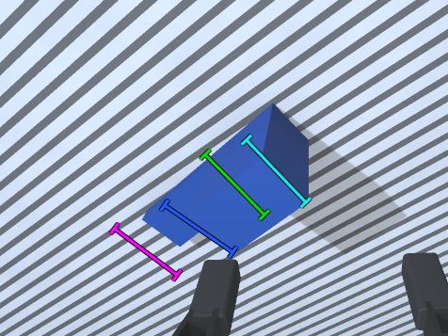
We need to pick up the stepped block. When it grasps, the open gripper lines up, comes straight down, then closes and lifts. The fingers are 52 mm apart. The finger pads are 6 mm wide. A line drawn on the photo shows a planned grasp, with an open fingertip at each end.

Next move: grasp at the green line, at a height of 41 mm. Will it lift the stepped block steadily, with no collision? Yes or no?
Yes
